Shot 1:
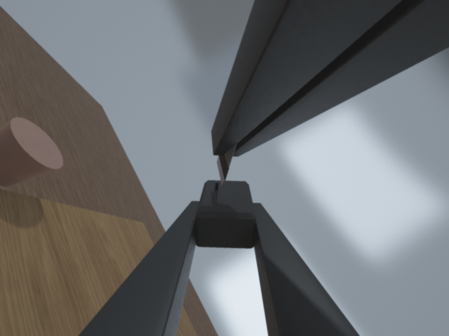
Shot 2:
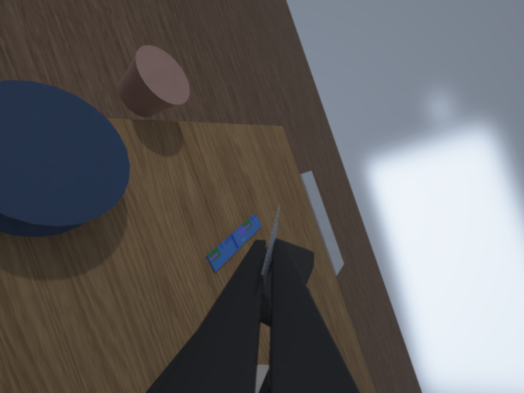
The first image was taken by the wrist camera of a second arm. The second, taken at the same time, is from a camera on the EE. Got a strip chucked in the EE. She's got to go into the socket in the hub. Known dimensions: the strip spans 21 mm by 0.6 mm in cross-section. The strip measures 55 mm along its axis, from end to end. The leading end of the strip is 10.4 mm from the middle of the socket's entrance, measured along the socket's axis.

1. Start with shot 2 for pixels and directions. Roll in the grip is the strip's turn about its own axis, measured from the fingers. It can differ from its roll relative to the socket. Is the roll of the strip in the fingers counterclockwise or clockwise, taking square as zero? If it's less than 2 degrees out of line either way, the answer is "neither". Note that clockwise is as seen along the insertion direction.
Clockwise
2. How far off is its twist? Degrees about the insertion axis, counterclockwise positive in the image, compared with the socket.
+11
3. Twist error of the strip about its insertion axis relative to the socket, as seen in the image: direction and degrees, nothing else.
counterclockwise 11°
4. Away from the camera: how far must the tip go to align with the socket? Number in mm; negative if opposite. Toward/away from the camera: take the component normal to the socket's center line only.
4
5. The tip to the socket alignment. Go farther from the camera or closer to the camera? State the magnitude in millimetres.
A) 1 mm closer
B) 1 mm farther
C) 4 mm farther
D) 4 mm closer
C
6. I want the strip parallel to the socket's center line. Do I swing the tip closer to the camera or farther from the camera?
Closer
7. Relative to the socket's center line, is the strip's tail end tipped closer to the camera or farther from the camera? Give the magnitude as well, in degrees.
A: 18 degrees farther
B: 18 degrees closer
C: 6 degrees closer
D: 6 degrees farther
B
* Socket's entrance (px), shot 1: (216,190)
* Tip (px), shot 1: (219,173)
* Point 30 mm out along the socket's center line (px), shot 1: (216,131)
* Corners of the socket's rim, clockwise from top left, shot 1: (215,182), (218,182), (216,200), (212,200)
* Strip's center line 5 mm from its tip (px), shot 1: (222,164)
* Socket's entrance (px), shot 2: (271,265)
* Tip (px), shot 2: (269,264)
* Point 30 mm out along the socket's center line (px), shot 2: (264,235)
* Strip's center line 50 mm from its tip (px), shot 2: (270,241)
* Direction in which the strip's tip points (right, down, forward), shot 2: [0.01, 0.37, 0.93]
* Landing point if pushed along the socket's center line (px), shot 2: (271,272)
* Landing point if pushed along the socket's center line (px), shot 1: (219,193)
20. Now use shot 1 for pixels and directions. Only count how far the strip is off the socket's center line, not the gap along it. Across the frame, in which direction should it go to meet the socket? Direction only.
left
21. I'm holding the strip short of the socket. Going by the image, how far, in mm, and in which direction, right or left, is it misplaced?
2 mm, right
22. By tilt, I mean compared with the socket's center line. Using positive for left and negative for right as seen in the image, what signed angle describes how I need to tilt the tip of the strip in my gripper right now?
-13°
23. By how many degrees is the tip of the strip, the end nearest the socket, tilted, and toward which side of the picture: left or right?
13° to the left
